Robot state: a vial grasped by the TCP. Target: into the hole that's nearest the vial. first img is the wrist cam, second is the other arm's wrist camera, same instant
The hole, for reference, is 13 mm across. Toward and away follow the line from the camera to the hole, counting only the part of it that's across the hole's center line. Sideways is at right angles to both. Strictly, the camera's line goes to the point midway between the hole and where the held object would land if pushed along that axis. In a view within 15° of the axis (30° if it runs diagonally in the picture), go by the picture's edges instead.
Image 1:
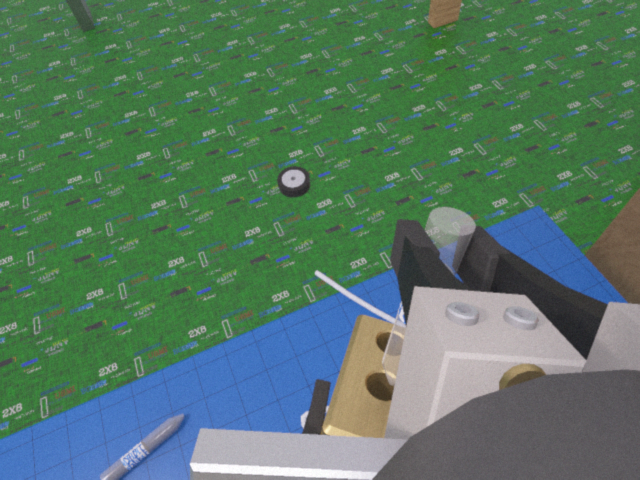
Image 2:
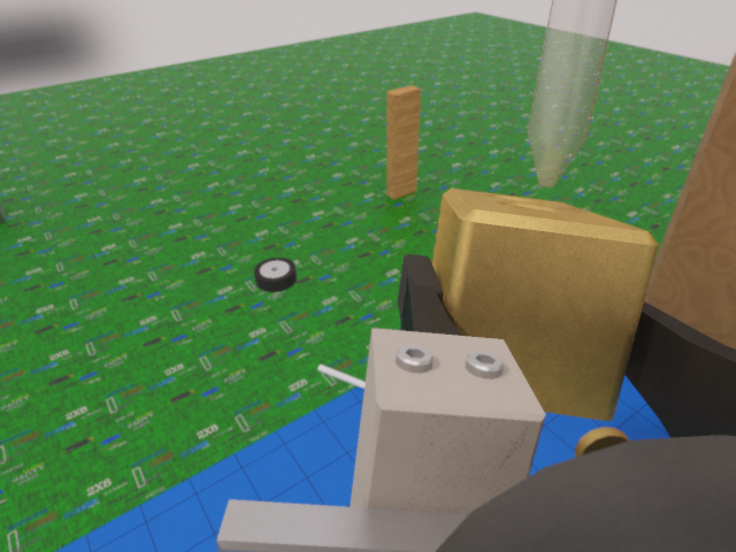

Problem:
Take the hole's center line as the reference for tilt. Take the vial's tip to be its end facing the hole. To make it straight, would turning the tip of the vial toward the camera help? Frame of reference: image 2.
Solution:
Yes
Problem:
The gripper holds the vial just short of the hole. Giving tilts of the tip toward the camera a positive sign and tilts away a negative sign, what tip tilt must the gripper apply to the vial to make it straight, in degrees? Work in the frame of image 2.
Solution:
+5°
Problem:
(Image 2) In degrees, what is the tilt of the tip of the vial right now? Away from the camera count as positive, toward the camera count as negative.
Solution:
+5°
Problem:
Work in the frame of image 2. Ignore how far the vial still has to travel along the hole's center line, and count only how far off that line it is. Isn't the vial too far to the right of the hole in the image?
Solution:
Yes
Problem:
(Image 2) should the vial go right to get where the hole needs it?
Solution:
no
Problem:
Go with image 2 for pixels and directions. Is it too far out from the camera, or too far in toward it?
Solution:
Too far in toward the camera, 1 mm.
